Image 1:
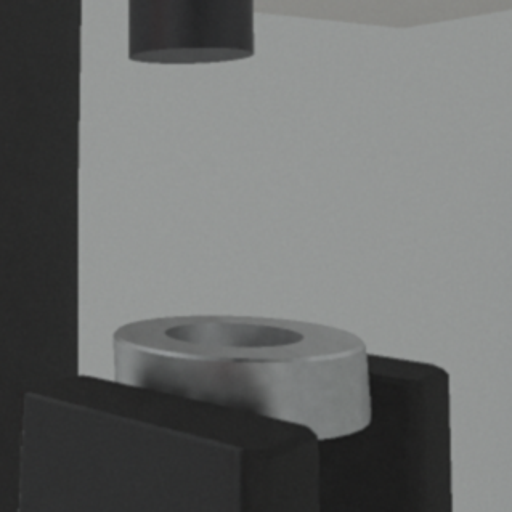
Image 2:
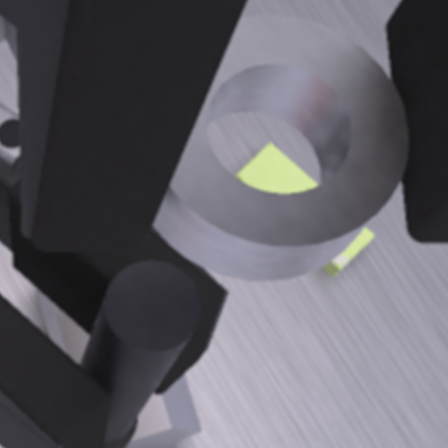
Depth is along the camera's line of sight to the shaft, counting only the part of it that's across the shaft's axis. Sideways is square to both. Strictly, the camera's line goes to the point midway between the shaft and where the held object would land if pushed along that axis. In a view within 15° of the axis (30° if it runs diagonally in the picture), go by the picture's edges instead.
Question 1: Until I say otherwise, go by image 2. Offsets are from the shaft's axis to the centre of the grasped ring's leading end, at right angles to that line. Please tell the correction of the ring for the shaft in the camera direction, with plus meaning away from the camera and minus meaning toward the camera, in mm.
-3.7 mm
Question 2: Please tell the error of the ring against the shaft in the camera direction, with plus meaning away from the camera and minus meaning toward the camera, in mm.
+3.7 mm
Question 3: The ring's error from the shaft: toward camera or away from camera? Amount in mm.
Away from camera, 3.7 mm.
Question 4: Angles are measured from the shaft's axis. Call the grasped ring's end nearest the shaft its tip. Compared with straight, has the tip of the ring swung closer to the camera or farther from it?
closer
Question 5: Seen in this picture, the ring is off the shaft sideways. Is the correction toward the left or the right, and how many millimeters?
Toward the left, 2.4 mm
